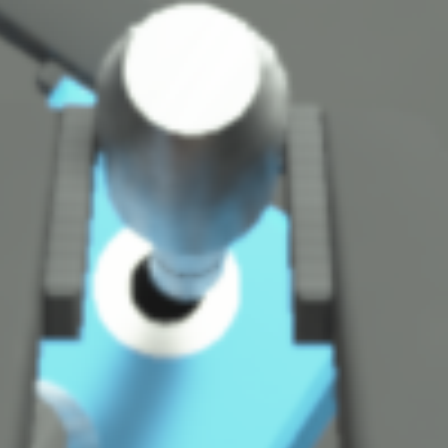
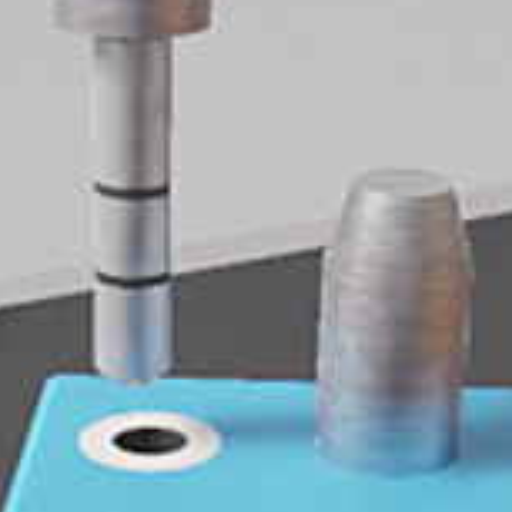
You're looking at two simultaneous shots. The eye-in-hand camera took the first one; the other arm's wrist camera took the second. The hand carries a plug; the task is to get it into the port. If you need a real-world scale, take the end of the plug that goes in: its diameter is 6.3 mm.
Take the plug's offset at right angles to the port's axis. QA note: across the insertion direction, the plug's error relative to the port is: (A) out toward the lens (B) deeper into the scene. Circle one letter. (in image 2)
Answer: B
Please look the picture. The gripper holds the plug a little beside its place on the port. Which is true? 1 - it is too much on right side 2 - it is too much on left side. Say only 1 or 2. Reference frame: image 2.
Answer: 2
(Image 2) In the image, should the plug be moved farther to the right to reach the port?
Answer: Yes
